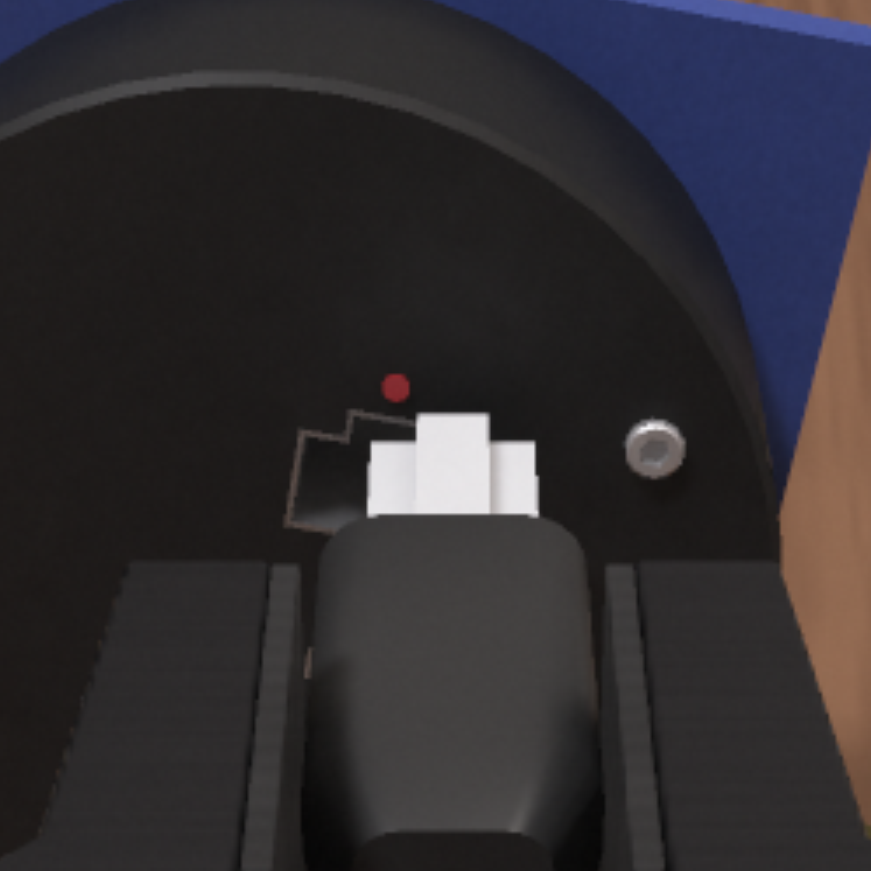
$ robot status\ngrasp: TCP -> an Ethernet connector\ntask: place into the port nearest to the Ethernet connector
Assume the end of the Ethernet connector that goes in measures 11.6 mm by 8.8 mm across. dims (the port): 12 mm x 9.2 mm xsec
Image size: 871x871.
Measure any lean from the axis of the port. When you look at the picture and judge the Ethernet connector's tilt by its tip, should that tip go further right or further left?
The tip should go further right.
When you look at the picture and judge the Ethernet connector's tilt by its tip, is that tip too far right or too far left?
The tip is too far left.
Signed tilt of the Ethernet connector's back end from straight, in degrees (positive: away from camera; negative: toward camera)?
+6°
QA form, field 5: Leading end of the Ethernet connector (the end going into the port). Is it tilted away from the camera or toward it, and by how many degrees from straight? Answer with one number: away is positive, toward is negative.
-6°
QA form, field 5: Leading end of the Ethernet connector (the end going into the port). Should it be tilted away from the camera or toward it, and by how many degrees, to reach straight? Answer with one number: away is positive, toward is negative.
6°
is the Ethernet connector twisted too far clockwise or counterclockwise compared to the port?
counterclockwise
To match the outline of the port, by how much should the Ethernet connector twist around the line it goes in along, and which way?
Clockwise, 10°.
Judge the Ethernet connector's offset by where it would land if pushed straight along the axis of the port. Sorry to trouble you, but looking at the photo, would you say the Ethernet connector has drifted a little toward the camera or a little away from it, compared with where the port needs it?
toward
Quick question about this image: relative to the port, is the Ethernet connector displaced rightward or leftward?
It's displaced rightward.
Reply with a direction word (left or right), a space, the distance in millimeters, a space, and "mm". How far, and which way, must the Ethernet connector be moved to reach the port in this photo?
left 5.3 mm
